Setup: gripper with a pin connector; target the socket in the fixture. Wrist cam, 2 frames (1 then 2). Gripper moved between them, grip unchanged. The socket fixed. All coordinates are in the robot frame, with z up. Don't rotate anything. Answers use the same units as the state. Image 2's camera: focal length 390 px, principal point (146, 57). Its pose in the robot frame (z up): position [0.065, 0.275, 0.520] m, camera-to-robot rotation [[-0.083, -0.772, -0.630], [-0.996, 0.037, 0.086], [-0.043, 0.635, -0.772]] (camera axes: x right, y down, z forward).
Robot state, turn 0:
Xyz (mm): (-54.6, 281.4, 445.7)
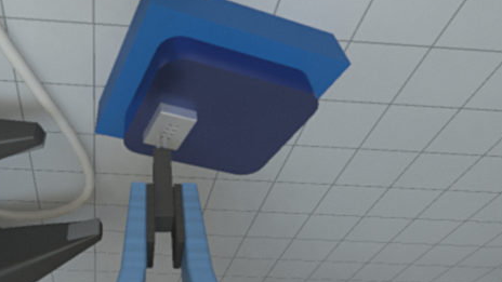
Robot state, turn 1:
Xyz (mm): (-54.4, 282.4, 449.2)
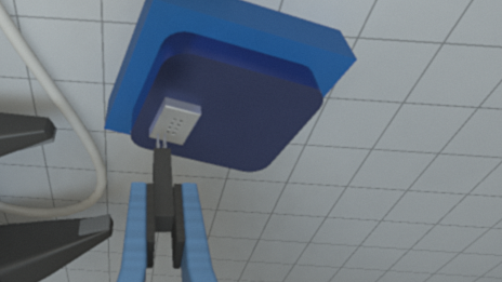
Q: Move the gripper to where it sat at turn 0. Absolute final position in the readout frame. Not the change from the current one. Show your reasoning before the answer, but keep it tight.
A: Now at (-54.4, 282.4, 449.2)
Move by (-0.2, -1.0, -3.5)
x: -54.4 - 0.2 = -54.6
y: 282.4 - 1.0 = 281.4
z: 449.2 - 3.5 = 445.7
Answer: (-54.6, 281.4, 445.7)
